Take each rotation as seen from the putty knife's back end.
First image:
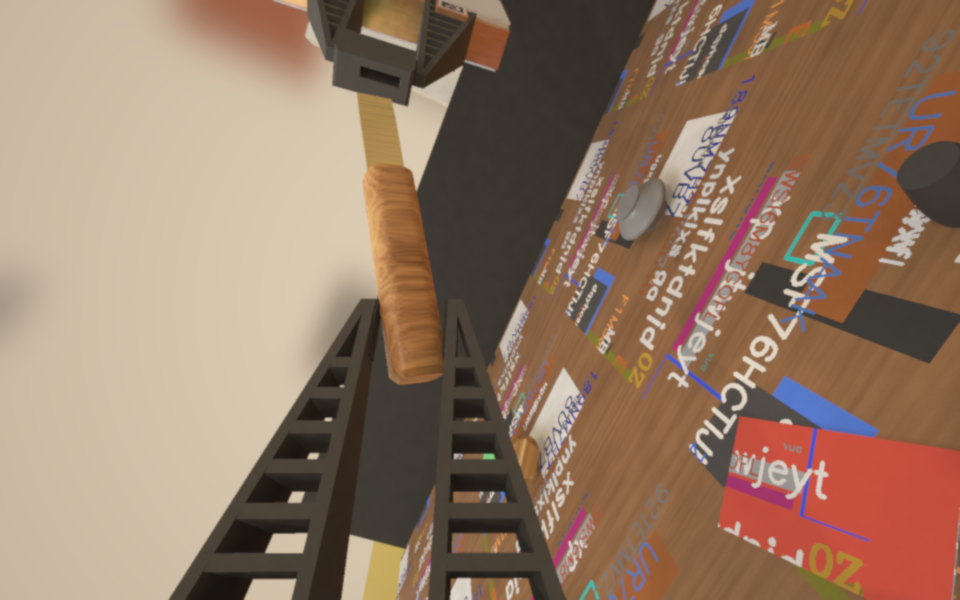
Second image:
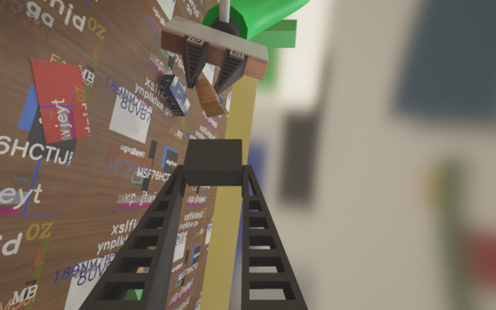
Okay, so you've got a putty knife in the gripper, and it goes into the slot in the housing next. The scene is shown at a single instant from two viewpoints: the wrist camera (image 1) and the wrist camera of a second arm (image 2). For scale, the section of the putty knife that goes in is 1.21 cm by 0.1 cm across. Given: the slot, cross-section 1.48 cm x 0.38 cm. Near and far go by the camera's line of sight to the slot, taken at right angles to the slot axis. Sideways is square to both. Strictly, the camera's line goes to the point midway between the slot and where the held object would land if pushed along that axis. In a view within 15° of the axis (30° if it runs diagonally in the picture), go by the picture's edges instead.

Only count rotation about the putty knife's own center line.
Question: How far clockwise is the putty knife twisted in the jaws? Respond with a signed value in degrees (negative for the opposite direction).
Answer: 25
